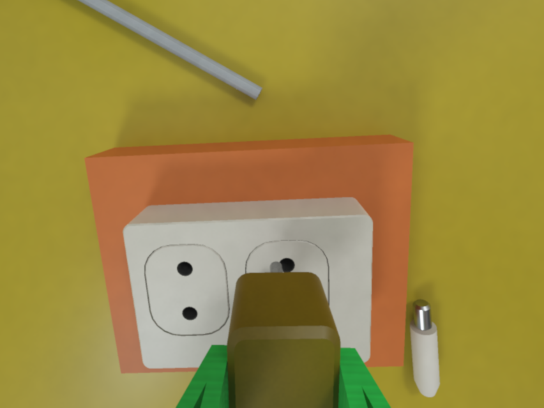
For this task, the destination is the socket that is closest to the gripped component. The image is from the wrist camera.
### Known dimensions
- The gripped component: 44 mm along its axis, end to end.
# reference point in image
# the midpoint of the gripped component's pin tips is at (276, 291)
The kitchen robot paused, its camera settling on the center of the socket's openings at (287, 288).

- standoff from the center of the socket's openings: 0.80 cm
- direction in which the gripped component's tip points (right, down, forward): [-0.01, -0.17, 0.99]
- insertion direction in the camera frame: [0.02, -0.21, 0.98]
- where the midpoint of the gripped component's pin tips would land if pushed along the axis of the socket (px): (275, 279)

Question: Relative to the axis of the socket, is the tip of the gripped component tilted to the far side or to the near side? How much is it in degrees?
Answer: far side, 2°

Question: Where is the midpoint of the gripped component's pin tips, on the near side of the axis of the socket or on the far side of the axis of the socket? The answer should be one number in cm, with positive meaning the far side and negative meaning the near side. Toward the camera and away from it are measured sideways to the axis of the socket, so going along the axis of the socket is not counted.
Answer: -0.40

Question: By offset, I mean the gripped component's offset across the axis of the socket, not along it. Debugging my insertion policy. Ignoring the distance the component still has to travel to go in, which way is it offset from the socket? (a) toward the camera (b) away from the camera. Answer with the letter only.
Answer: a
